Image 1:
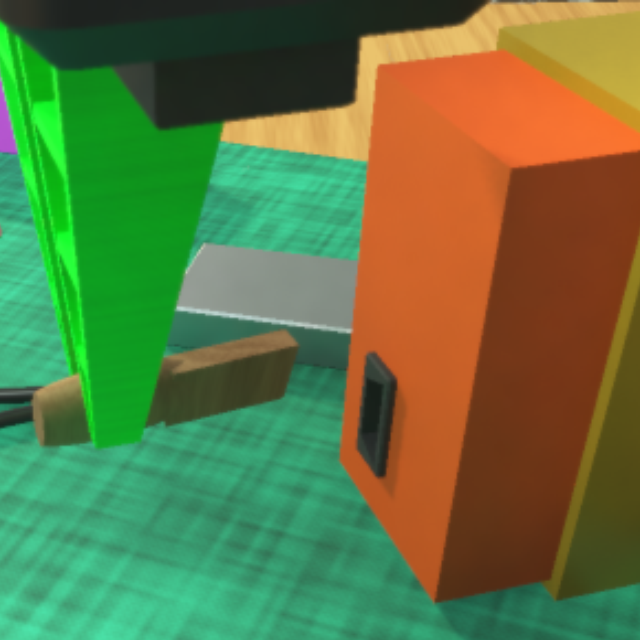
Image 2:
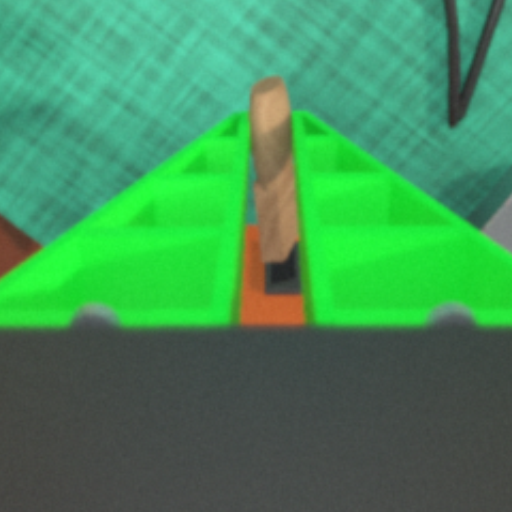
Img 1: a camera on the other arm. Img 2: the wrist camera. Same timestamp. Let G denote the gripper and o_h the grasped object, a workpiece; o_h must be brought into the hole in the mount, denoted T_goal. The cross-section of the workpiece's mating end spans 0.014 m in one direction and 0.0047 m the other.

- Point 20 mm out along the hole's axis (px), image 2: (282, 198)

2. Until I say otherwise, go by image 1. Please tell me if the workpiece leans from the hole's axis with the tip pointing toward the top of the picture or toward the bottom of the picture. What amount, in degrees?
3.9 deg up

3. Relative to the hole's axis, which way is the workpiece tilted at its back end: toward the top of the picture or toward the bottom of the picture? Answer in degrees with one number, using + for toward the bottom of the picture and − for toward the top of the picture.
+3.9

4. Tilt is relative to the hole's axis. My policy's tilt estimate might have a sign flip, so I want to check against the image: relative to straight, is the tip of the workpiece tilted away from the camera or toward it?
The tip is tilted away from the camera.

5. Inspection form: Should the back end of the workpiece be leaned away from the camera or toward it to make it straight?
The back end should be leaned 3.0° away from the camera.
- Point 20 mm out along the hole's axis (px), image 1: (258, 436)
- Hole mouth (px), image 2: (282, 263)
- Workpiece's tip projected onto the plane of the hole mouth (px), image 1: (380, 345)
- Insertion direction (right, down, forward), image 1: [0.97, -0.18, 0.16]

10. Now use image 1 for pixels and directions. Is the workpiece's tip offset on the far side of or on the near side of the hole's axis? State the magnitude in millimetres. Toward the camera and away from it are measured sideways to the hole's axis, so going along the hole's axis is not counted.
8 mm to the near side

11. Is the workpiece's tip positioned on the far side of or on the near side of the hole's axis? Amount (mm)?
8 mm to the near side
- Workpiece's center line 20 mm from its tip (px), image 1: (167, 388)
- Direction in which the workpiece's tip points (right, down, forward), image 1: [0.95, -0.25, 0.21]

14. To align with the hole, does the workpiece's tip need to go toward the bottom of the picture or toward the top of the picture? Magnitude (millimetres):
11 mm down
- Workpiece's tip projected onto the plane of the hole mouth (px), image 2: (282, 301)
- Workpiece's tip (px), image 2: (282, 246)
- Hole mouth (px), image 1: (371, 416)
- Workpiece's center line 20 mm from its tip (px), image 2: (275, 170)

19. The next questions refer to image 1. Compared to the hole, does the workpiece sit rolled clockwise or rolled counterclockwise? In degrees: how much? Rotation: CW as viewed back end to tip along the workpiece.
22.1 deg clockwise

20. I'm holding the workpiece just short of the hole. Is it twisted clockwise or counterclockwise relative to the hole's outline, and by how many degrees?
Clockwise, 22.1 degrees.
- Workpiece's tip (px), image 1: (286, 360)

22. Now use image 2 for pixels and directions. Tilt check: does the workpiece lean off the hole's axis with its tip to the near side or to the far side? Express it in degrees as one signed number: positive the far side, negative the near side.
-1.4

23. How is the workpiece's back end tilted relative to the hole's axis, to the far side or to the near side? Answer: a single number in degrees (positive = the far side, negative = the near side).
+1.4
